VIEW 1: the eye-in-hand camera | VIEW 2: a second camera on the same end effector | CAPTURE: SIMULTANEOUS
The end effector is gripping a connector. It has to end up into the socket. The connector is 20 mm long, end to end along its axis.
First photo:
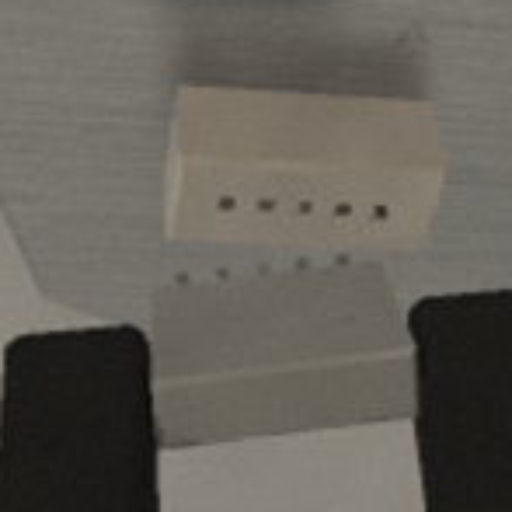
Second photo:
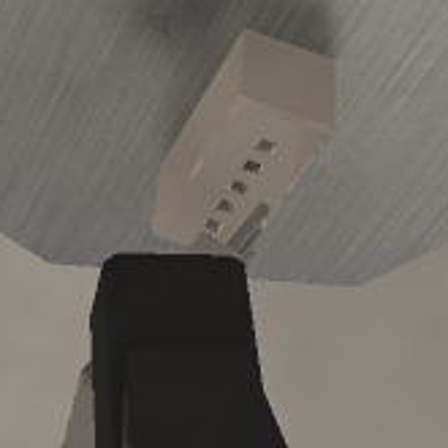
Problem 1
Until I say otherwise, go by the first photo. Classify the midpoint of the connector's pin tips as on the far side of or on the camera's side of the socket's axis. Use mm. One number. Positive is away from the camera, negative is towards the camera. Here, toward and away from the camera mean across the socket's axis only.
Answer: +1.6

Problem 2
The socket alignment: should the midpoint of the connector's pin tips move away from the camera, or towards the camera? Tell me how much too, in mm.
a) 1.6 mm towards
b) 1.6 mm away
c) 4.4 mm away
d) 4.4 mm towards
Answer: a

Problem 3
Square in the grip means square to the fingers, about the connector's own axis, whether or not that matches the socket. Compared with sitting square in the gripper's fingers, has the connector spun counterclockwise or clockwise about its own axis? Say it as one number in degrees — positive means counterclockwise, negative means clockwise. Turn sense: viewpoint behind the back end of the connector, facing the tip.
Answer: +1

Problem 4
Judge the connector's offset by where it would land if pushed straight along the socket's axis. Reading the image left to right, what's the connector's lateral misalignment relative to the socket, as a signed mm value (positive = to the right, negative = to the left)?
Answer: -3.1 mm

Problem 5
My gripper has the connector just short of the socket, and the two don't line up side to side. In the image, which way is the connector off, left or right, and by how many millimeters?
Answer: Left, 3.1 mm

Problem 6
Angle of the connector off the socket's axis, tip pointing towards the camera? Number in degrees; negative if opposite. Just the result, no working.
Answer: -29

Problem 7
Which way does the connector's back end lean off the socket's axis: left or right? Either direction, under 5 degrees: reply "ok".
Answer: ok

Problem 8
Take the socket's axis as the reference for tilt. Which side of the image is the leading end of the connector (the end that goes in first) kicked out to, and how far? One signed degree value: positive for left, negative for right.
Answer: 3°

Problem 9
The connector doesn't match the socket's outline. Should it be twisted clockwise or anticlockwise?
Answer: clockwise

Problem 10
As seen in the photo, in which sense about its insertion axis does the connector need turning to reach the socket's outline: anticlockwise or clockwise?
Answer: clockwise
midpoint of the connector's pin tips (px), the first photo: [262, 269]
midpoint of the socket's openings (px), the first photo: [305, 209]
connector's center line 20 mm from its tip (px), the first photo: [288, 401]
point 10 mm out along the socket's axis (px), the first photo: [318, 336]
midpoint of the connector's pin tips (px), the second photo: [249, 252]
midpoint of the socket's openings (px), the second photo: [238, 187]
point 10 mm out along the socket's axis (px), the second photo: [229, 309]
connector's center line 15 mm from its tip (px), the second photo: [130, 398]
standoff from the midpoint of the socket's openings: 3.1 mm
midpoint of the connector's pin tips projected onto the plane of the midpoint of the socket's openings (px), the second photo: [251, 217]
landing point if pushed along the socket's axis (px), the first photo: [260, 231]

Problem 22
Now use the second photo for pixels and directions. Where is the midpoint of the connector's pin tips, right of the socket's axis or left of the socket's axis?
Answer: right

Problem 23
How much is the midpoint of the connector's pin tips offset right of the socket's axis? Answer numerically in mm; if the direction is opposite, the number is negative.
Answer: +1.1
